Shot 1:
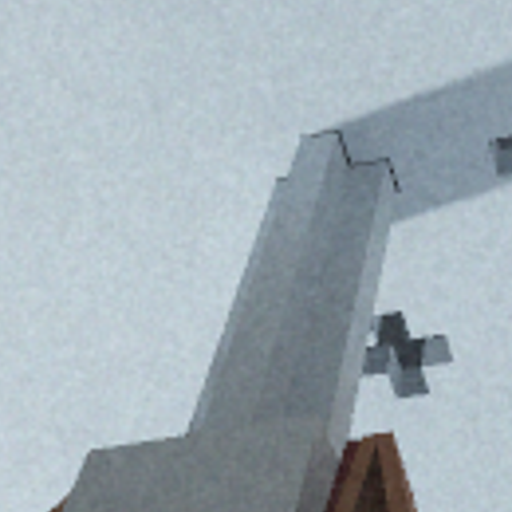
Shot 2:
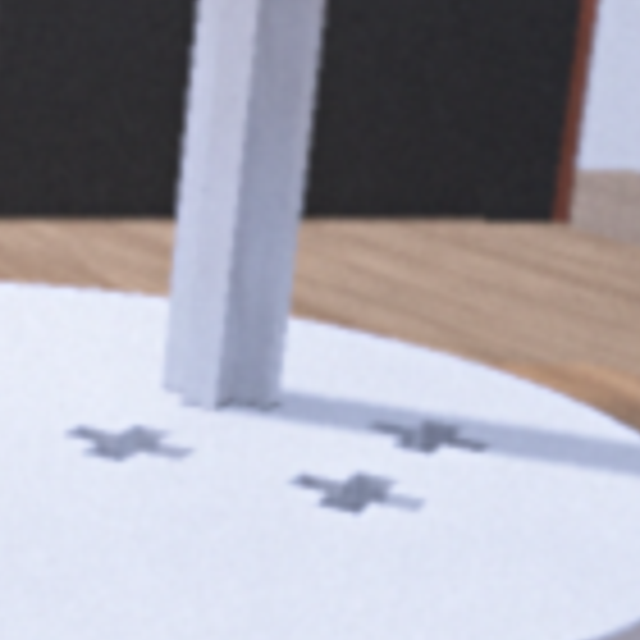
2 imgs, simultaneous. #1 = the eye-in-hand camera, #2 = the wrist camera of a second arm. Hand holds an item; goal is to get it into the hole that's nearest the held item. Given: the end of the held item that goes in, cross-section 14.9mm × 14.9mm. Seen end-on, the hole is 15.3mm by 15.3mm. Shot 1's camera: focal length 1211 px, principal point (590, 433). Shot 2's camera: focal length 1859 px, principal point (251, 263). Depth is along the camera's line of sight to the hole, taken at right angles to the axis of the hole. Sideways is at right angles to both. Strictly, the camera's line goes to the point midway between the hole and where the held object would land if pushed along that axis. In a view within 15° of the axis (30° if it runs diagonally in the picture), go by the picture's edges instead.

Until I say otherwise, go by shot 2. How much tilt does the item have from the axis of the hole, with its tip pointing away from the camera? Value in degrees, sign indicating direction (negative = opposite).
0

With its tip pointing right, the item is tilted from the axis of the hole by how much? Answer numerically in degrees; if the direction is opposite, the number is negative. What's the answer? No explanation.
0

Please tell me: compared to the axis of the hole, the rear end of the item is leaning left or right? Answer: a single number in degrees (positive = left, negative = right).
0

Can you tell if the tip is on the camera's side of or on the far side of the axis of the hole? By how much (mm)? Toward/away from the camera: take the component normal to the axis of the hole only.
0 mm
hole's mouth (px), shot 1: (338, 186)
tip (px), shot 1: (336, 186)
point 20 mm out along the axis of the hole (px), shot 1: (316, 268)
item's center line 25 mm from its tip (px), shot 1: (307, 292)
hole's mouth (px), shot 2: (221, 395)
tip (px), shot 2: (220, 393)
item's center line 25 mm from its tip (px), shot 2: (239, 206)
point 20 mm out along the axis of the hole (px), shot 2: (236, 245)
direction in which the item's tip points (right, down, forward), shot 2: [-0.11, 0.98, 0.18]
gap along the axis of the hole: 0 mm
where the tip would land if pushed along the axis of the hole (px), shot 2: (219, 394)
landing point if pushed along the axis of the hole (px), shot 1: (337, 186)

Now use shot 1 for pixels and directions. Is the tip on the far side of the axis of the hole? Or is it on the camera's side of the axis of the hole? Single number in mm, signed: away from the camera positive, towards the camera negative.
0
